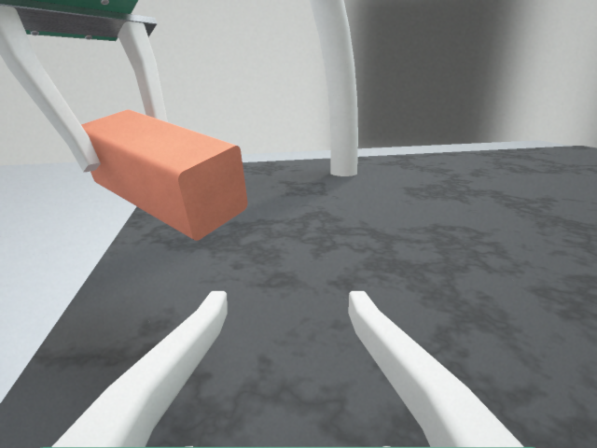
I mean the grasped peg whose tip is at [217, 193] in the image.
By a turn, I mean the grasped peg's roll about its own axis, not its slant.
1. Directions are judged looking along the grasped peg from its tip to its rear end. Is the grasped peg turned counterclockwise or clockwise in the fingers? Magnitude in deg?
counterclockwise, 13°

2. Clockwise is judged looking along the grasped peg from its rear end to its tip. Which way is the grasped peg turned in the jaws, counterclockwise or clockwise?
clockwise

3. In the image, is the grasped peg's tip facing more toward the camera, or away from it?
toward

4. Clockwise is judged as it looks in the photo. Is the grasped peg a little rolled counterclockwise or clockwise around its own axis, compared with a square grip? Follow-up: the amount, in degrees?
counterclockwise, 13°

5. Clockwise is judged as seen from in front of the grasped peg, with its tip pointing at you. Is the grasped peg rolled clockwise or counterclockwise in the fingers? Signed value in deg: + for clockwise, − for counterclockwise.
-13
